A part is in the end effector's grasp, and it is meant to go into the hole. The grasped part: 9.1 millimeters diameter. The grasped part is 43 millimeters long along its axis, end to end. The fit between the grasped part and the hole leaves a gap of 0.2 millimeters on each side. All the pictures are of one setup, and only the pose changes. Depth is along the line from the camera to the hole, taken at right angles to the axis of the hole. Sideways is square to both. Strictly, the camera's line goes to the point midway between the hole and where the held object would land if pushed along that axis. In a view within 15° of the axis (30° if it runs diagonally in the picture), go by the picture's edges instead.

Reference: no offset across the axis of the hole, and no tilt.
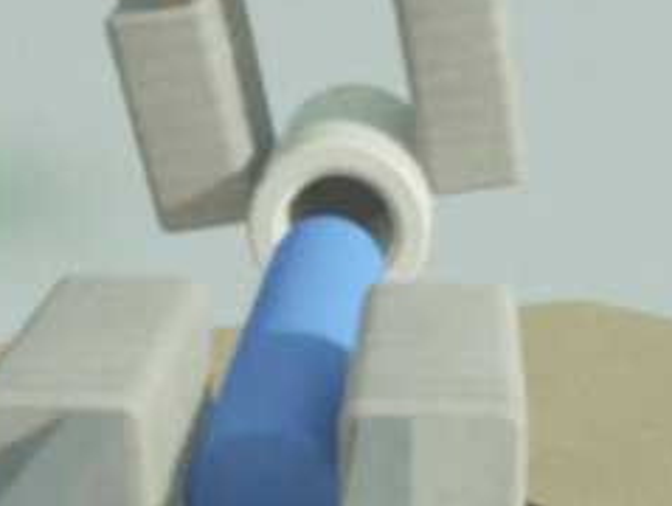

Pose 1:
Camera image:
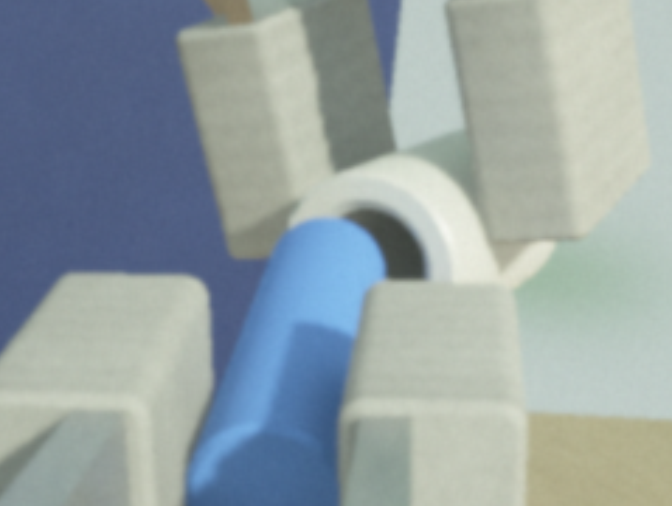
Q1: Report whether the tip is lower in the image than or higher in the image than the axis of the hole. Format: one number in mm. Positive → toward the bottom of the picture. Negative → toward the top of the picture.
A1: -1.3
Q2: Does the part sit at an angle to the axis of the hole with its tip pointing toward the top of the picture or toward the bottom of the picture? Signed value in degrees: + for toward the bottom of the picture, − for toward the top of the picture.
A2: -13
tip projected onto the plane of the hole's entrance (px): (342, 264)

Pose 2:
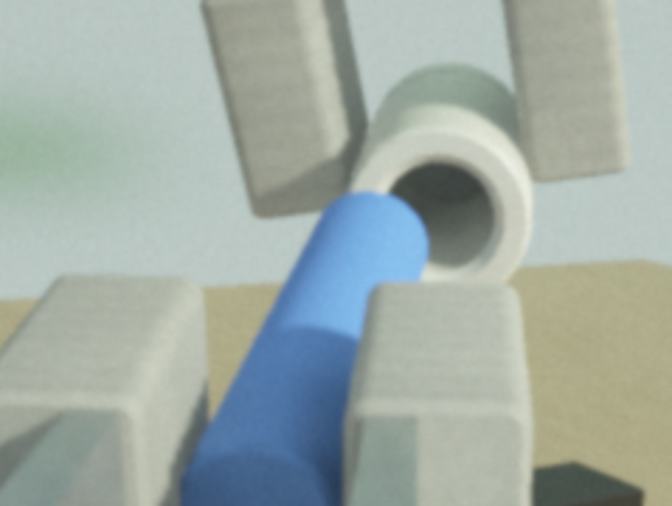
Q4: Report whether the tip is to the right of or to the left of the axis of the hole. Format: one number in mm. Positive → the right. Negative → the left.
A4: -4.8
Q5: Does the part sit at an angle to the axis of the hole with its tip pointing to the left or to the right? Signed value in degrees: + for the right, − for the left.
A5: 3
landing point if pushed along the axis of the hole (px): (379, 214)

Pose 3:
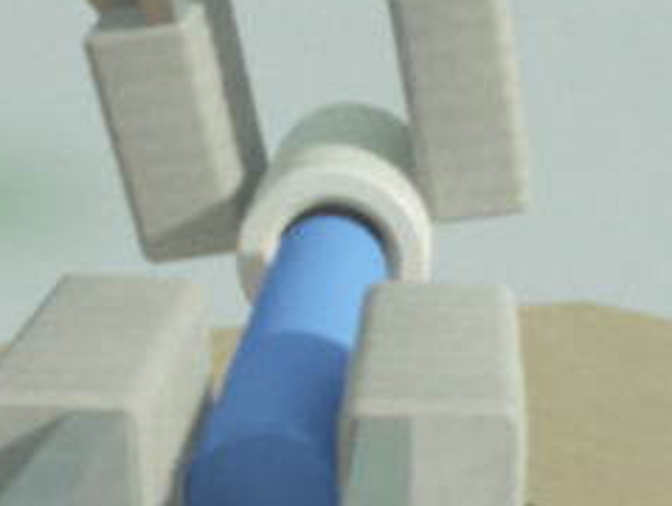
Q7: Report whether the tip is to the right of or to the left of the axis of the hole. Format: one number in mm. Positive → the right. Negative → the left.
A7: 0.0
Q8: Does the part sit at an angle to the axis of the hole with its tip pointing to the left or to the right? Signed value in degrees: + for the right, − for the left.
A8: 0
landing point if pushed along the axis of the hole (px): (332, 261)

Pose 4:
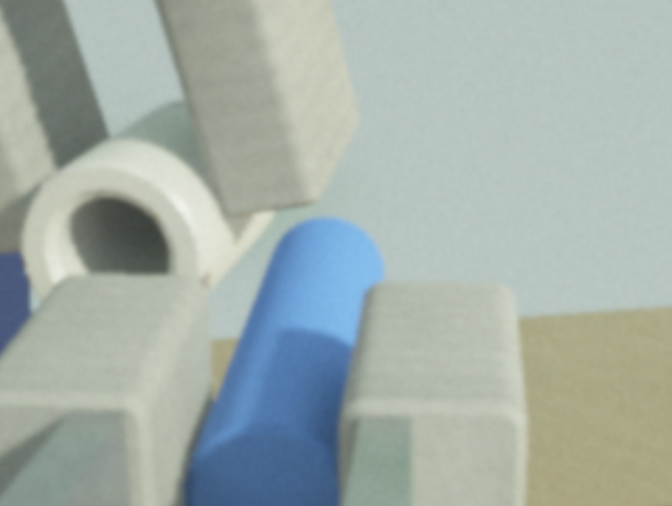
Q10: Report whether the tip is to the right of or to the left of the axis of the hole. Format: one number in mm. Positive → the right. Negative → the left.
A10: 18.7
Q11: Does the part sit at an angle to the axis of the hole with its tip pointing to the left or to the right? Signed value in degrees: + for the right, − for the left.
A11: -8
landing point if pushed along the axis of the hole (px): (333, 262)

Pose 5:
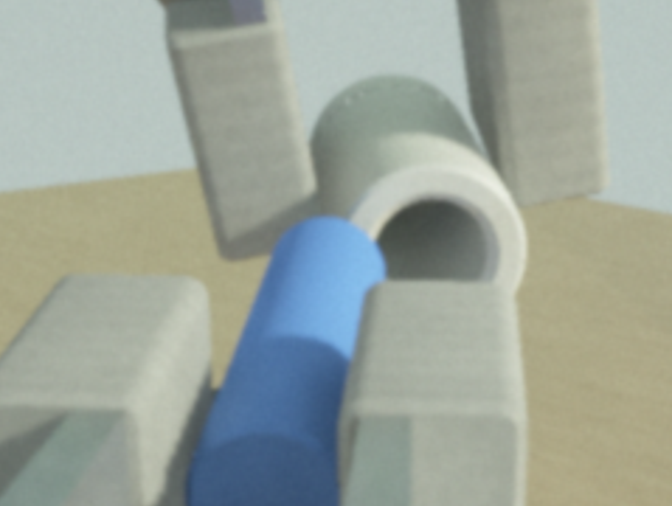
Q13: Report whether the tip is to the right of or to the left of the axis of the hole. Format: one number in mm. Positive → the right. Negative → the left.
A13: -8.3
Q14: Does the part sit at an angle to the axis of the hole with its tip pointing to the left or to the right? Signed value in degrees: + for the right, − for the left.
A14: 8
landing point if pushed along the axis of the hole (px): (325, 266)

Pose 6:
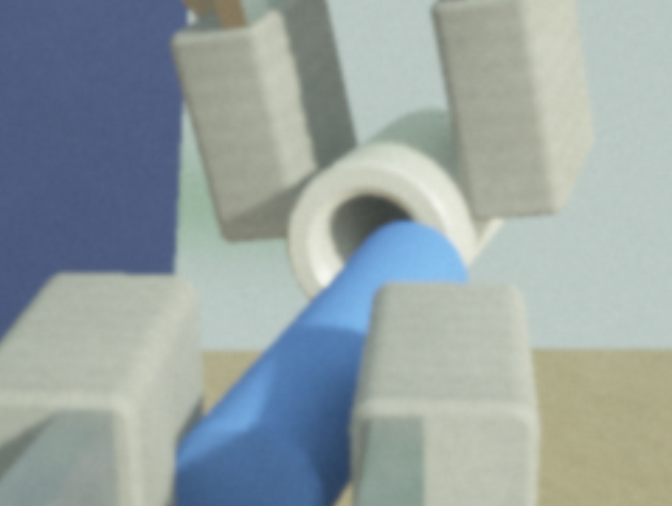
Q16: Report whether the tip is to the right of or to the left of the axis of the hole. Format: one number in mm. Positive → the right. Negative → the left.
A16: 7.7
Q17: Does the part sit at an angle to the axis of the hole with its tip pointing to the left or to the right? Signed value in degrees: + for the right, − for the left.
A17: -1
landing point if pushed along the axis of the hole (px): (452, 230)

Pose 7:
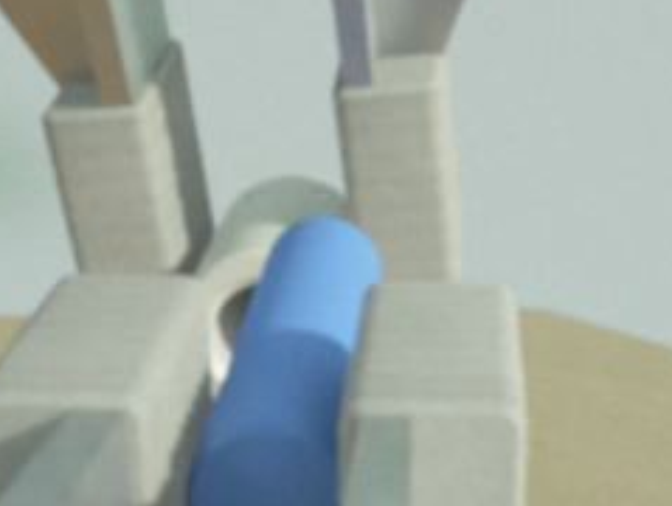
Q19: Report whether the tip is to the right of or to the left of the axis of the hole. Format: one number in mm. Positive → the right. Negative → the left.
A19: 2.9
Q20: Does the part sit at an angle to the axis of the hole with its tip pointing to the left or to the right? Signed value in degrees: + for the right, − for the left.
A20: 0
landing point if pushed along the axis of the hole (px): (329, 245)
